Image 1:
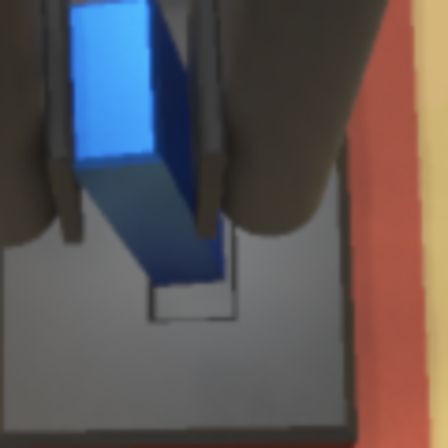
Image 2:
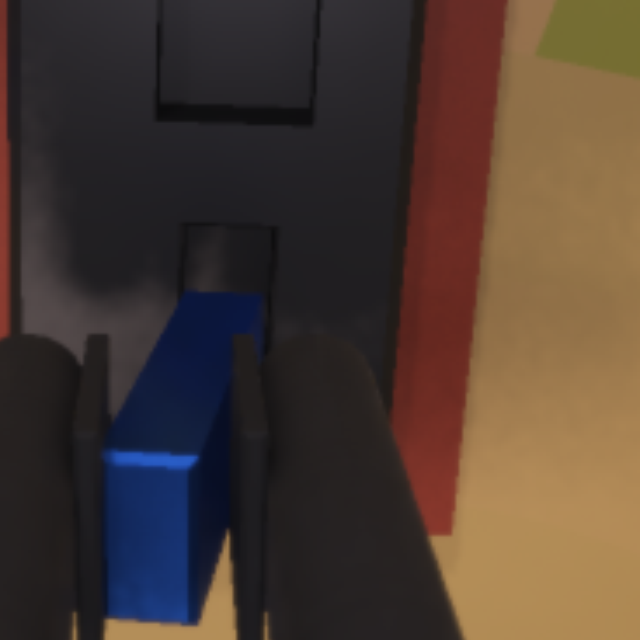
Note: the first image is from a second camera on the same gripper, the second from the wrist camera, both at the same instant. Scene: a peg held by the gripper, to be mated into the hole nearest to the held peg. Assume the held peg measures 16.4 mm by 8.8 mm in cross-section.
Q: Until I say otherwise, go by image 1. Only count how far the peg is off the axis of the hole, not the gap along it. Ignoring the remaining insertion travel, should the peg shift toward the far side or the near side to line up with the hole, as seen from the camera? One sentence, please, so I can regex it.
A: It should shift toward the far side.

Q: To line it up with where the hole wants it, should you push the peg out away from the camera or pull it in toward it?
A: Push out

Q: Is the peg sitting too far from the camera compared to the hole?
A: No

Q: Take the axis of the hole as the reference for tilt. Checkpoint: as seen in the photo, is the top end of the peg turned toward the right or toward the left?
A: left

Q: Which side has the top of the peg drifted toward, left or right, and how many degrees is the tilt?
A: Left, 7°

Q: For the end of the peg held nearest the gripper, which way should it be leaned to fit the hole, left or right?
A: right
